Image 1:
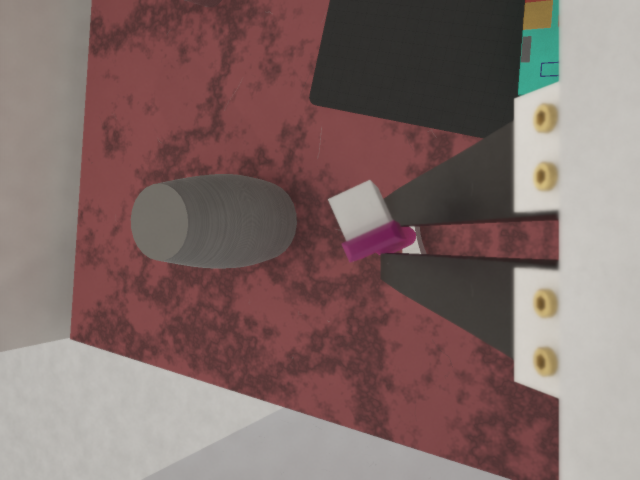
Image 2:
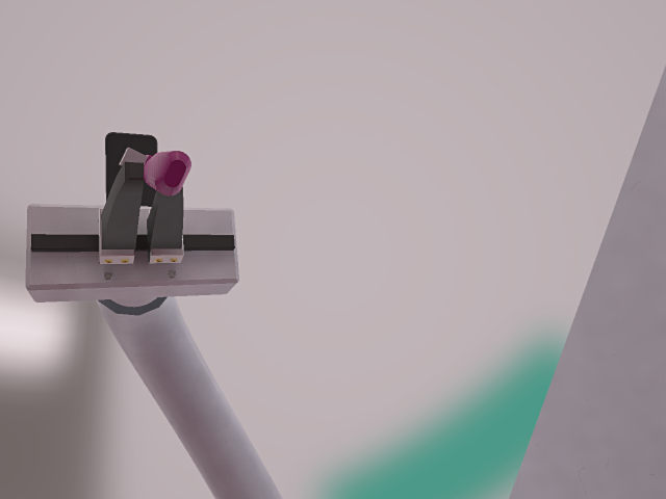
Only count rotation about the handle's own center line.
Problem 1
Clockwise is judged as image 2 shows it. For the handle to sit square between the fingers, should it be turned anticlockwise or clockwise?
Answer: anticlockwise
